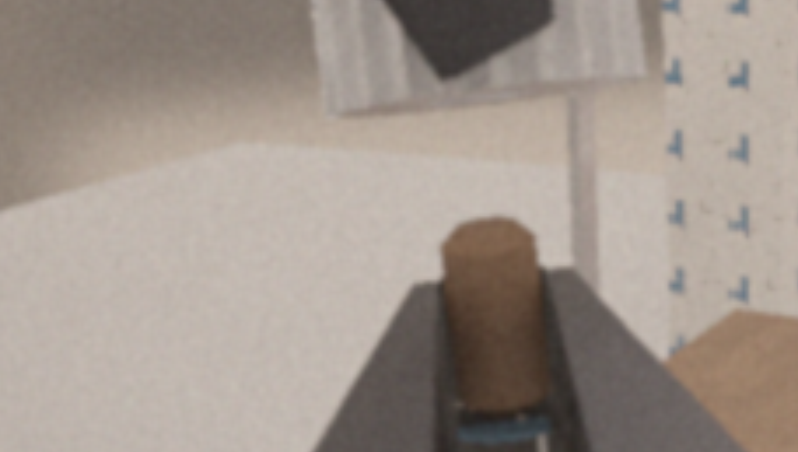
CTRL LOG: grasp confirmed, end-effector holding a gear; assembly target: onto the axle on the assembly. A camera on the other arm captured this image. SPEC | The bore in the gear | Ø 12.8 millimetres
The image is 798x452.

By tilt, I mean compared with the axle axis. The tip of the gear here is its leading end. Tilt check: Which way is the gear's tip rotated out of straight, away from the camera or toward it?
The tip is rotated 12° toward the camera.

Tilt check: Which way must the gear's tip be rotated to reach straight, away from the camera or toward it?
The tip must be rotated 12° away from the camera.

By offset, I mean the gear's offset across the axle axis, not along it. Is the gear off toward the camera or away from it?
away

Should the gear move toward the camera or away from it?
toward
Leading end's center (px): (485, 97)
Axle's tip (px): (486, 224)
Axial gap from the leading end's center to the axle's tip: 14.2 mm
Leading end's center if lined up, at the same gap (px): (473, 103)
